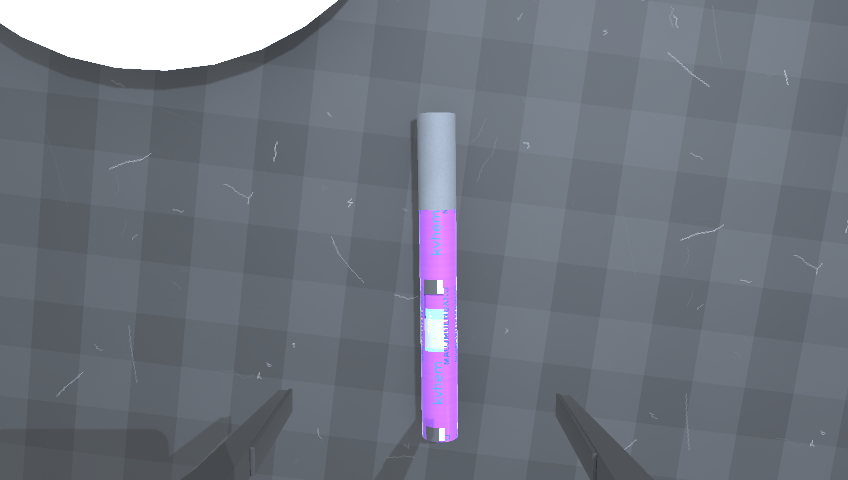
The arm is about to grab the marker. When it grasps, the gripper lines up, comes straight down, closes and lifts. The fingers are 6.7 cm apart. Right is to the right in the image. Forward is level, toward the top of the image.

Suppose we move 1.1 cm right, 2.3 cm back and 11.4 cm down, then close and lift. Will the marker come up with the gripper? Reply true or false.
true

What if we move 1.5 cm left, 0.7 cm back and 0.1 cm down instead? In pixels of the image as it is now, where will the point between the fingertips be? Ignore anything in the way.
[366, 426]

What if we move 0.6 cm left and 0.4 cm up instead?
[398, 408]

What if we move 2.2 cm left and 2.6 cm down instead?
[348, 370]

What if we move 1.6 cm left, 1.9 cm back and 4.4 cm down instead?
[375, 409]
